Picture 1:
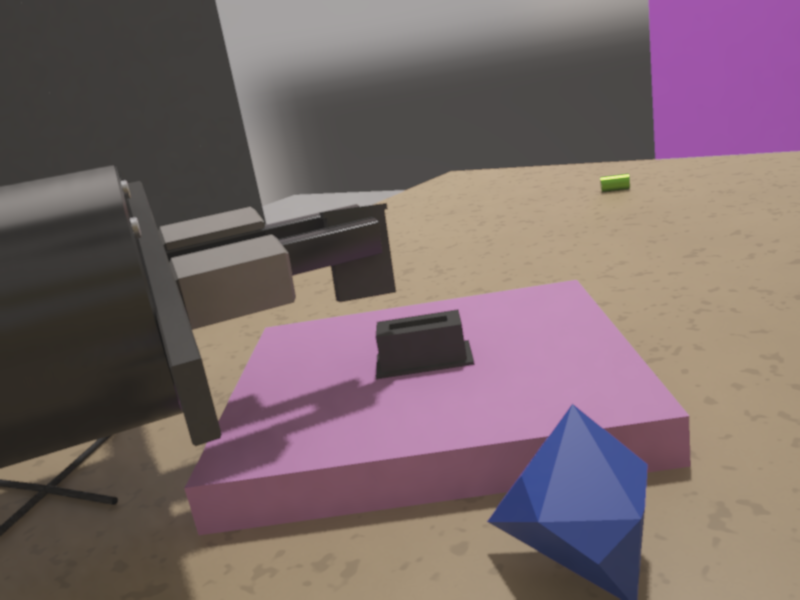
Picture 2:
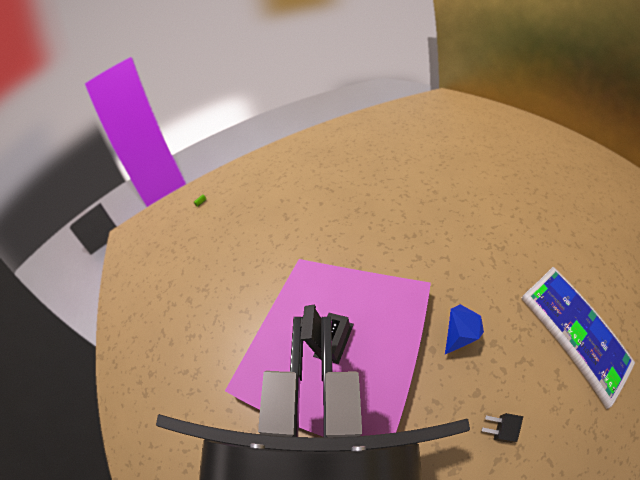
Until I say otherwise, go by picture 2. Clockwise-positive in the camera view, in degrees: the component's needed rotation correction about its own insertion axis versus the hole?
20.2°
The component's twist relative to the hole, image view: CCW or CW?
CCW
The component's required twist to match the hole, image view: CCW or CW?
CW
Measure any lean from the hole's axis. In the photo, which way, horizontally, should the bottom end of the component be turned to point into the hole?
Left
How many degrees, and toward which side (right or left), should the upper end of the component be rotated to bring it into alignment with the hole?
7.8° to the right
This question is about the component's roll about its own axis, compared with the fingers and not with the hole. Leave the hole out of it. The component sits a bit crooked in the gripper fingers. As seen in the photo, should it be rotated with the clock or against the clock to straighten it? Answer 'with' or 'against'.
against
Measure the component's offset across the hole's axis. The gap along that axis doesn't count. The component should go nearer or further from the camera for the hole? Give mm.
Further, 13.4 mm.
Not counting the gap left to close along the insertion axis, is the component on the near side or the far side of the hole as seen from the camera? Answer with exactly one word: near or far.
near
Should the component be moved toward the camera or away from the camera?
away from the camera
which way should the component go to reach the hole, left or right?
right
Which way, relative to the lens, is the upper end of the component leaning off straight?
Away from the lens
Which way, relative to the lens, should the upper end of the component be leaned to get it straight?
Toward the lens
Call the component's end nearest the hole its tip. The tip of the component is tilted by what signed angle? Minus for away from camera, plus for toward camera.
+8.0°
